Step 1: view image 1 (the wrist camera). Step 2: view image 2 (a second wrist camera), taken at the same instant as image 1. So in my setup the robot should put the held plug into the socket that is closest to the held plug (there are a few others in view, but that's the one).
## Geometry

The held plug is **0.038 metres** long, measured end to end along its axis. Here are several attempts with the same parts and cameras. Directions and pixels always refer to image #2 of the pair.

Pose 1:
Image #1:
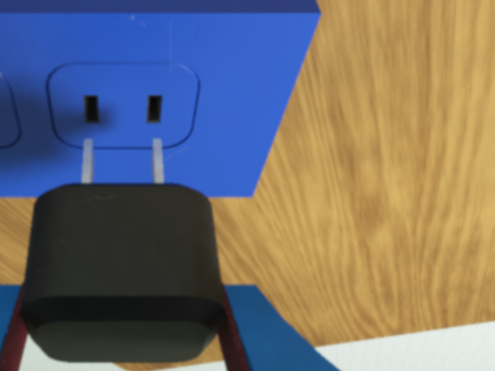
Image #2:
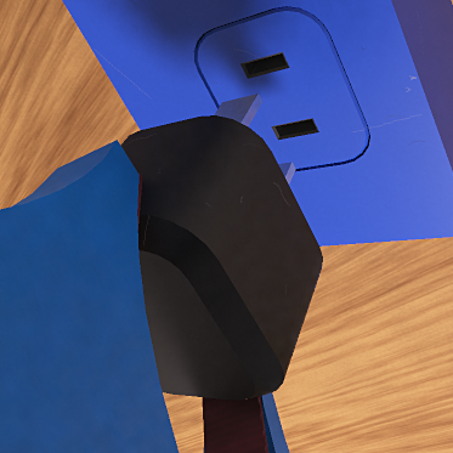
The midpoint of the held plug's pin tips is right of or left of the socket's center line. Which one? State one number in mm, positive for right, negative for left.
0.0

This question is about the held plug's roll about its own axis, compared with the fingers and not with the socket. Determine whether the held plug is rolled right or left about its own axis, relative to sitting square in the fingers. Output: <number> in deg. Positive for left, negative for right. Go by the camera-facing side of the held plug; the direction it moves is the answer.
0

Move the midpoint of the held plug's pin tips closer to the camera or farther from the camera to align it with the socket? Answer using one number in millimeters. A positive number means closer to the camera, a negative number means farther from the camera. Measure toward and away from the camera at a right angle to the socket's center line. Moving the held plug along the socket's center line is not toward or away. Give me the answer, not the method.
0.0

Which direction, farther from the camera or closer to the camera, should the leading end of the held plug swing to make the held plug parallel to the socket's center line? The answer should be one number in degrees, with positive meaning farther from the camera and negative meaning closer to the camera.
0
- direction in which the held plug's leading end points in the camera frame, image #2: [0.41, -0.60, 0.69]
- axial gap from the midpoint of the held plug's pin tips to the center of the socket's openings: 10.4 mm

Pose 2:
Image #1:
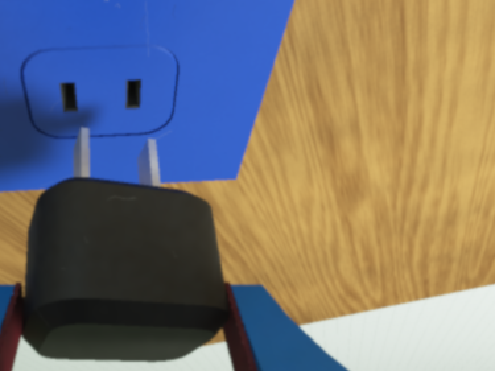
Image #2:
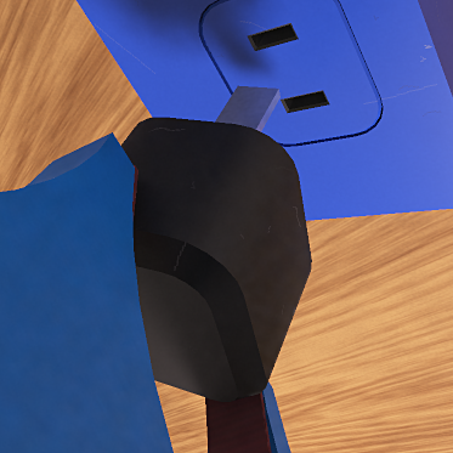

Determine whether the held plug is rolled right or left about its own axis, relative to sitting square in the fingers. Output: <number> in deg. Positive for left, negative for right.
-17

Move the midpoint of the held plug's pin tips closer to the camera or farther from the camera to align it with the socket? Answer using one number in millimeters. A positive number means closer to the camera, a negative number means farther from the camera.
2.3

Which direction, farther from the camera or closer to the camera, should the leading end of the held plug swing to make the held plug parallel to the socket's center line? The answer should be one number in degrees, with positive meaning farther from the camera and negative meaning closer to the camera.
1
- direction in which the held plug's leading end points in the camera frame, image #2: [0.43, -0.65, 0.63]
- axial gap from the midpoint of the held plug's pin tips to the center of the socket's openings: 11.1 mm

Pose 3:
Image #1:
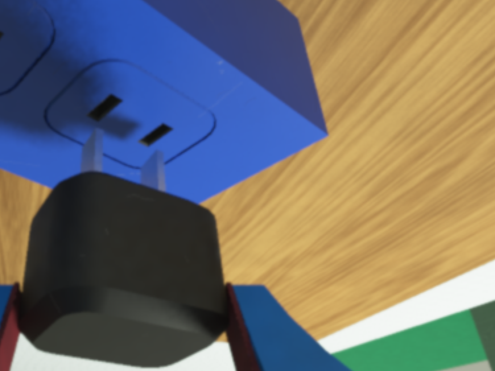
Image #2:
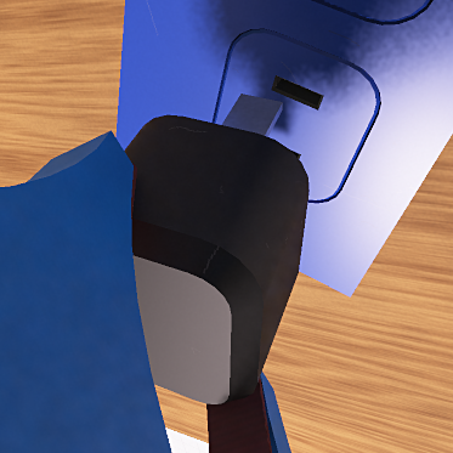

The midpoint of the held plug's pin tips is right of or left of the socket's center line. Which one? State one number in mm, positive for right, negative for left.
-2.4

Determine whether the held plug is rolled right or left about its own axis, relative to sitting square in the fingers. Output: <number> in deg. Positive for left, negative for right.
-28

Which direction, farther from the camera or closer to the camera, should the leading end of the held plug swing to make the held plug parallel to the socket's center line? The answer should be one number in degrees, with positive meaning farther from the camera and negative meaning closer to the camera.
-4
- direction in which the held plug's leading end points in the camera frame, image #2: [0.41, -0.60, 0.69]
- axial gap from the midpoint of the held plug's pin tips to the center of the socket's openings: 4.8 mm

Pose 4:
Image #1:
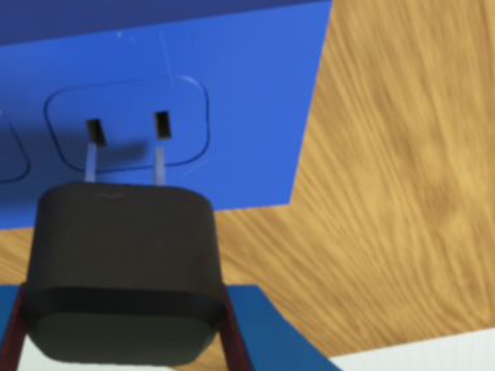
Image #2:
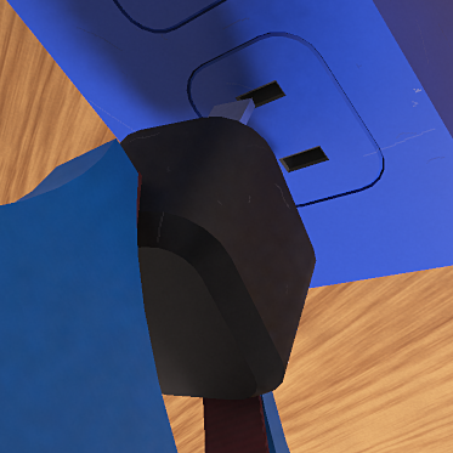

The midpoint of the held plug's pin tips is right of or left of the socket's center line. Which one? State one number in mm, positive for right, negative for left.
-3.6

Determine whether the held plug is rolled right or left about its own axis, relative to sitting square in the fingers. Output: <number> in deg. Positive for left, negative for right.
-4

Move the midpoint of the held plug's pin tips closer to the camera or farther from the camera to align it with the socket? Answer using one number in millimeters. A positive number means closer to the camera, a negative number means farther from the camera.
2.7

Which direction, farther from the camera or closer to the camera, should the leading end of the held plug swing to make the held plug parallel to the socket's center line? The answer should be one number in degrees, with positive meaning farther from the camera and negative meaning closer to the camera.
-3
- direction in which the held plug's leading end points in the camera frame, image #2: [0.36, -0.58, 0.73]
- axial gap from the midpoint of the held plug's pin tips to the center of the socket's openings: 2.6 mm
